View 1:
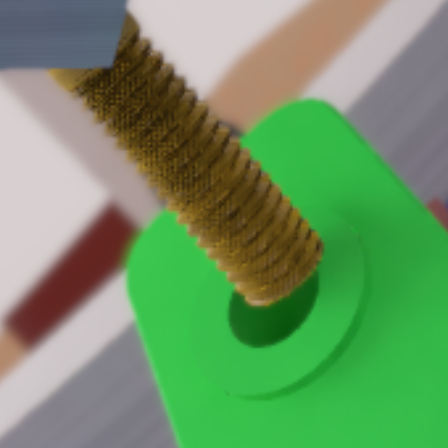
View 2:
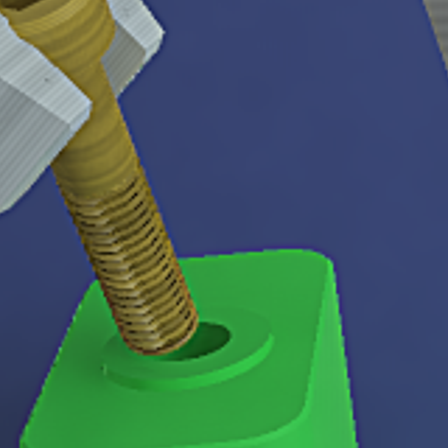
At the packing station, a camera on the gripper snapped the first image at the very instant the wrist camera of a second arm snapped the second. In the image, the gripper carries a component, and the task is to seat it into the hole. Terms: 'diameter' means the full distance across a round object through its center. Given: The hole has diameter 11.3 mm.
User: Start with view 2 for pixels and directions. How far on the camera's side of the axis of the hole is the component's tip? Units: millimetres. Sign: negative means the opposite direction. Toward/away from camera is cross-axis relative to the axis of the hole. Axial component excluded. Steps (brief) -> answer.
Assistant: View 2: tip at (161, 328), hole at (186, 341)
View 1: tip at (286, 272), hole at (272, 297)
Let g be the gap along the axis, d the offset away from view 2's camera, and s the offset to the right in view 2
s ≈ -2.9 mm
In view 2 it looks 2.2 mm out along the axis: 0.91 g + 0.41 d = 2.2
In view 1 it looks 0.4 mm out along the axis: 0.69 g - 0.72 d + 0.06 s = 0.4
Solving: g = 1.9 mm, d = 1.1 mm
Final answer: -1.1
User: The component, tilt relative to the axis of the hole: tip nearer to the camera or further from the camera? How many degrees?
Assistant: 21 degrees further
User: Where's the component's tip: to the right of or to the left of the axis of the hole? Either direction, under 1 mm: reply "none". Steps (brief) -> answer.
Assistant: Tip at (161, 328), hole at (186, 341)
Gap along the axis ≈ 1.9 mm
Pushed straight in, it lands at (163, 342)
Its miss has a component of 23.1 px to the left
Scale that way ≈ 8.01 px/mm
Offset = 23.1 / 8.01 = 2.9 mm
Final answer: left
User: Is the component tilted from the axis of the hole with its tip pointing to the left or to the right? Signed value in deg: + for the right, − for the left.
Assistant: 8
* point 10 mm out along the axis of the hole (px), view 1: (216, 253)
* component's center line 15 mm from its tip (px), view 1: (194, 163)
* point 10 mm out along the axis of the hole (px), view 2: (175, 270)
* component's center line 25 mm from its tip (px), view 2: (106, 190)
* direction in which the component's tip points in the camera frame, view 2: [0.10, 0.73, 0.68]
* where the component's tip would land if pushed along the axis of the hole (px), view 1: (296, 281)
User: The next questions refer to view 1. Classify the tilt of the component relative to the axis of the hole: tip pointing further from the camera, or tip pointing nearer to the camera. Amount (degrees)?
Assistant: 21 degrees nearer
